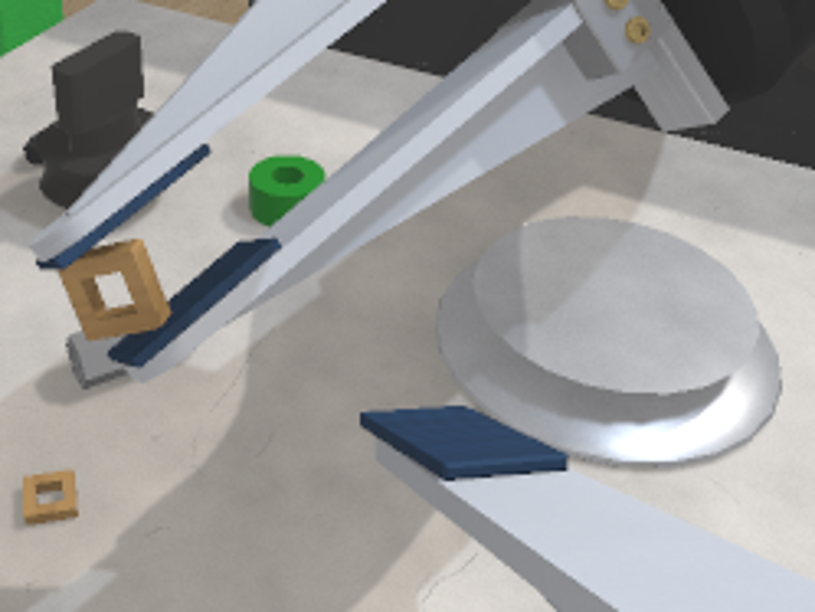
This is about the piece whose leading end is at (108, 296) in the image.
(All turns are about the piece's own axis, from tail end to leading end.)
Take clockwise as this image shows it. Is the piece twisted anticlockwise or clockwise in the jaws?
Clockwise
